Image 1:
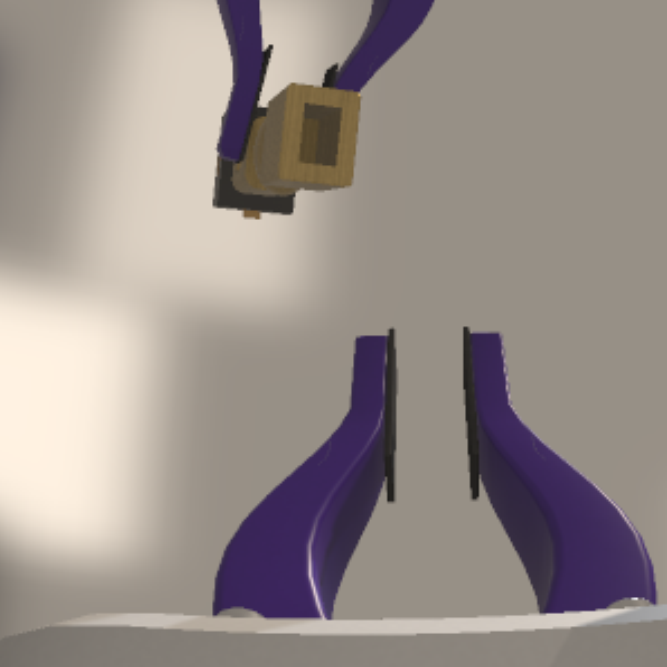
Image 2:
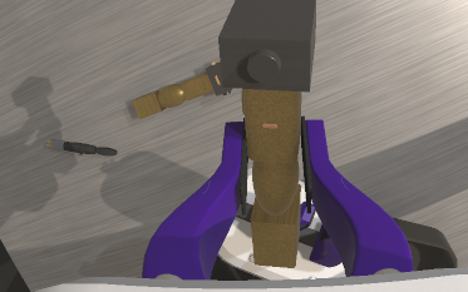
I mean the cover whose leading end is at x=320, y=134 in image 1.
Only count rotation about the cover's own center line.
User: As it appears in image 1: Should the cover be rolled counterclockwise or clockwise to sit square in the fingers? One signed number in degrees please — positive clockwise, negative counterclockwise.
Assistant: 8

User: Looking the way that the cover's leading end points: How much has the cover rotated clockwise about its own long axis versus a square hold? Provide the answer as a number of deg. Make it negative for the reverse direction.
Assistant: 8

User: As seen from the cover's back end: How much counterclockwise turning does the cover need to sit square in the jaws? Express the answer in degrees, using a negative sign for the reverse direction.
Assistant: 8

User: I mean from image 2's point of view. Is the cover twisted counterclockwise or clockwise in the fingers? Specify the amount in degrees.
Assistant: clockwise, 8 degrees
